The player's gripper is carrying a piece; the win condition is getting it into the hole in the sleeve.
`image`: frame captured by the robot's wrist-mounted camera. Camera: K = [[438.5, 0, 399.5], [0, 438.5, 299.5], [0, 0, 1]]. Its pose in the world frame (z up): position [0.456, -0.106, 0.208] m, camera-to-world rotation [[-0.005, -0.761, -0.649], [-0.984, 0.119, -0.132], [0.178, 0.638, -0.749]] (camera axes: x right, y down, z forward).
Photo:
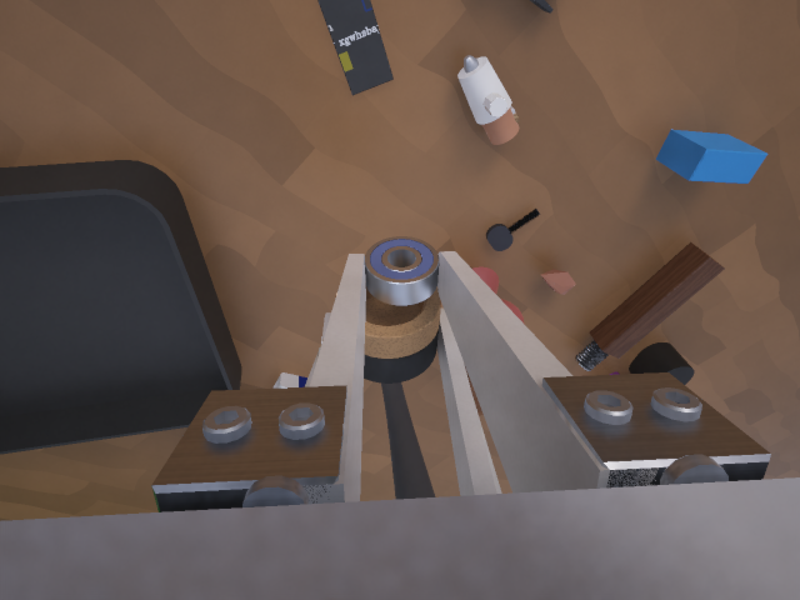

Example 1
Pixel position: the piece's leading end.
(401, 280)
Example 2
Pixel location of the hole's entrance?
(388, 297)
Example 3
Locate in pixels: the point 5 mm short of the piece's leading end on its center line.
(401, 269)
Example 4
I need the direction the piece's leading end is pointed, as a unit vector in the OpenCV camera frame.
[0.01, 0.71, 0.70]
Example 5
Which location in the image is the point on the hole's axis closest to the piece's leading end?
(387, 282)
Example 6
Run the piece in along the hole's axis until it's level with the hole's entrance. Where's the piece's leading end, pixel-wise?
(401, 295)
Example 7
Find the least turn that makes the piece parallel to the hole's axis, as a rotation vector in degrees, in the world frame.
[0, 1, -1]
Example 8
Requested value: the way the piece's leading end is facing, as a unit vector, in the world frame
[-1.00, -0.02, -0.07]
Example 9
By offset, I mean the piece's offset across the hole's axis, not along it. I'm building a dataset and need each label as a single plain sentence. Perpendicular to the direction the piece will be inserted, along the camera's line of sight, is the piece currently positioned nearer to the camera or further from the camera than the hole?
It is positioned further from the camera.
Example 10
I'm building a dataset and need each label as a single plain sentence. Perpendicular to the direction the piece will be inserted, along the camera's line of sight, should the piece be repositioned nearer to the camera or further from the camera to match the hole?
It should be repositioned nearer to the camera.
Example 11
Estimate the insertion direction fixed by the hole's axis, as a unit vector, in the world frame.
[-1.00, 0.00, -0.05]
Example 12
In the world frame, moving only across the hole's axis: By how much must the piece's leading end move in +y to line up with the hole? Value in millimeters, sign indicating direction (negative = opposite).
5
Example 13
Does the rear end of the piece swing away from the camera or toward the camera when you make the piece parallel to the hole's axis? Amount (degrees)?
away, 1°
